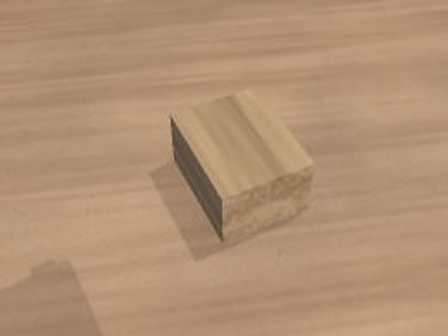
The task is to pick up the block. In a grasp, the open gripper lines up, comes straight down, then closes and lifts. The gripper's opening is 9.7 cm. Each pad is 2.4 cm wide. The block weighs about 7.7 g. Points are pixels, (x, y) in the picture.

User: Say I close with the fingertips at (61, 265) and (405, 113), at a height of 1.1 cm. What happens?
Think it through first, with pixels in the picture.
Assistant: Way in: clear.
The fingers overlap it by 0.7 cm from their tips.
Width at the pads: 2.5 cm
Once gripped, the pads press on it head-on.
Weight: about 7.7 g
Center of mass: (239, 161), 0.8 cm horizontally from the middle of where it's gripped
The pads can hold that.
Answer: It's held firmly, and lifts cleanly.
